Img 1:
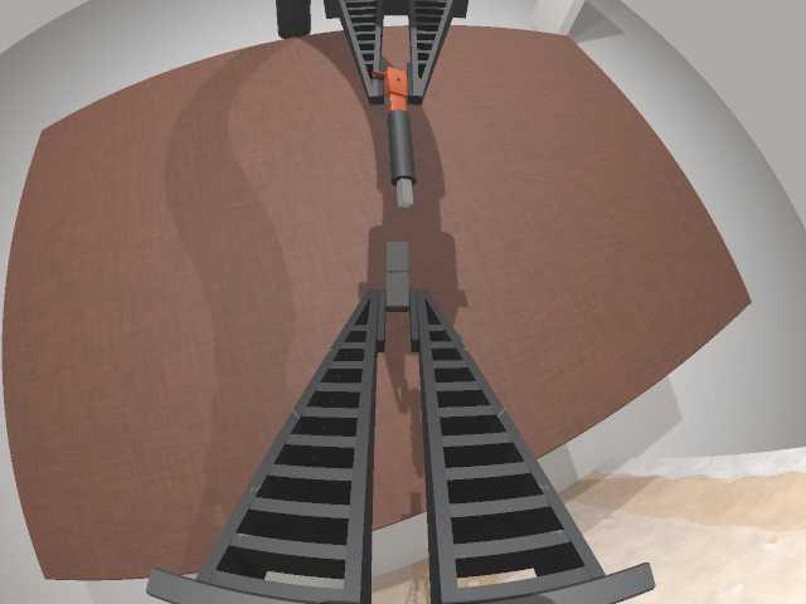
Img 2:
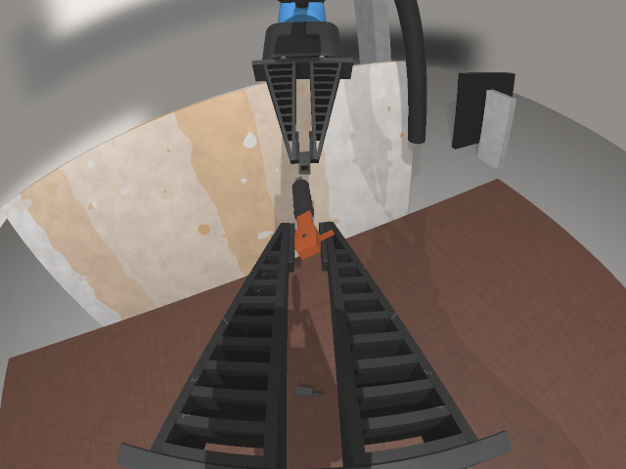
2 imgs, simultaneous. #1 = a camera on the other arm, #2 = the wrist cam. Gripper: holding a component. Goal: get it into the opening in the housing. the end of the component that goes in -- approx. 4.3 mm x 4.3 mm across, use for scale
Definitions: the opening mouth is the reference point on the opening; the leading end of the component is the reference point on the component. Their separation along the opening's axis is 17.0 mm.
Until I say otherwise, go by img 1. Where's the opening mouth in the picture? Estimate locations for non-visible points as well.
(397, 245)

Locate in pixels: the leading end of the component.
(405, 204)

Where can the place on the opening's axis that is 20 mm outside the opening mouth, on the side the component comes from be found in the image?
(397, 198)

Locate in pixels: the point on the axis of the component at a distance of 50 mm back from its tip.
(397, 107)

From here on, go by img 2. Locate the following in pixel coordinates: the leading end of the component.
(299, 180)

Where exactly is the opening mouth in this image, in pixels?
(304, 169)

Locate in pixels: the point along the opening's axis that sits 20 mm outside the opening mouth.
(305, 182)

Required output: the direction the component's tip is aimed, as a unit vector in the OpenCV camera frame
[-0.09, -0.55, 0.83]

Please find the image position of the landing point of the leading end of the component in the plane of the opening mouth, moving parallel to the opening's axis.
(299, 169)

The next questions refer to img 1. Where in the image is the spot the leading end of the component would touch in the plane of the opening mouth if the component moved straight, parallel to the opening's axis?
(406, 245)

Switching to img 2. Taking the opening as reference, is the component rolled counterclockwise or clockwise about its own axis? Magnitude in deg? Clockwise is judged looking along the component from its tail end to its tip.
Can't tell exactly from this view: somewhere between 8.0° clockwise and 33.0° counterclockwise. I'd look again from closer, or from another side.

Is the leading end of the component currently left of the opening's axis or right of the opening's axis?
left

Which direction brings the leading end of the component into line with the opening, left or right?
right

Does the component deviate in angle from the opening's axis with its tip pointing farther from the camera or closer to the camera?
farther

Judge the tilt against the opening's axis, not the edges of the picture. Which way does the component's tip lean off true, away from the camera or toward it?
Away

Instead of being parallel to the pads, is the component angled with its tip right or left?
left

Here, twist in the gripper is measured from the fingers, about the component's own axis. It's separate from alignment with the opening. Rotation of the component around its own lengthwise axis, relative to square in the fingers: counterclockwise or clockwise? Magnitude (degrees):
Can't tell exactly from this view: somewhere between 14.0° counterclockwise and 55.0° counterclockwise. A closer look or another angle would help.

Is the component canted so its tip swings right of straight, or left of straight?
Left

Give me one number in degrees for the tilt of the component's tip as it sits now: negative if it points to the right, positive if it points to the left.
+3.2°

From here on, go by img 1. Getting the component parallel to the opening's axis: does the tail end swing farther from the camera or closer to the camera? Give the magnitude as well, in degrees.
farther, 3.6°

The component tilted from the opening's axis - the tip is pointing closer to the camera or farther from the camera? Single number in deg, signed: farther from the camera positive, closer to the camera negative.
3.6
